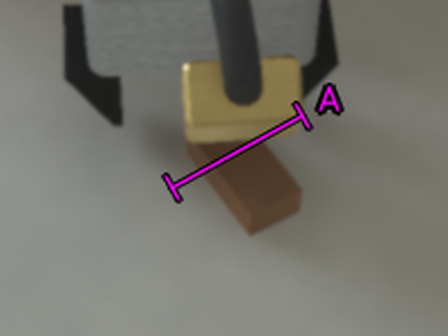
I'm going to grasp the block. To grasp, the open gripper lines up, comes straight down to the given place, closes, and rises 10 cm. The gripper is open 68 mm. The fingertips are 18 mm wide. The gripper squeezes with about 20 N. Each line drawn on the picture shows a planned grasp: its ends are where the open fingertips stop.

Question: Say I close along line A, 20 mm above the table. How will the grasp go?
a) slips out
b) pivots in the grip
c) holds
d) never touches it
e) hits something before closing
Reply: d
